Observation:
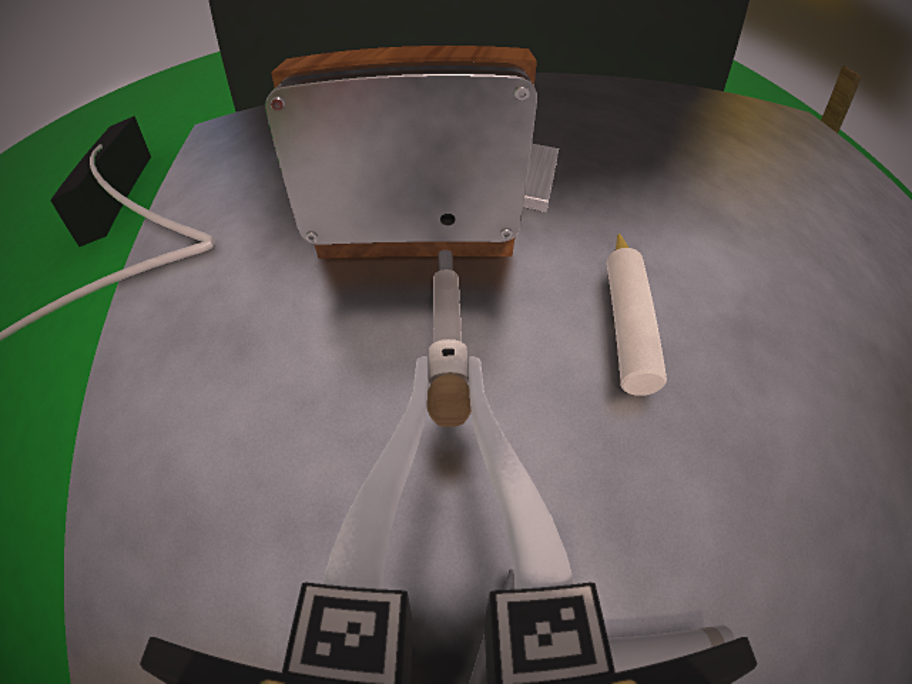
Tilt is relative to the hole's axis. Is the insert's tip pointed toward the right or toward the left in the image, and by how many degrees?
Toward the left, 1.5°
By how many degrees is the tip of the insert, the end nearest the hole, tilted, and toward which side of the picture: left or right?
1.5° to the left
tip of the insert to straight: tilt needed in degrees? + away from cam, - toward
+5.2°
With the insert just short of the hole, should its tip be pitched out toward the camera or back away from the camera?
Back away from the camera
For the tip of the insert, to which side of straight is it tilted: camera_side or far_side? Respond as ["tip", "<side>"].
["tip", "camera_side"]
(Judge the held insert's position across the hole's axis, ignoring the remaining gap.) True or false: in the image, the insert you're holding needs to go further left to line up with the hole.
False
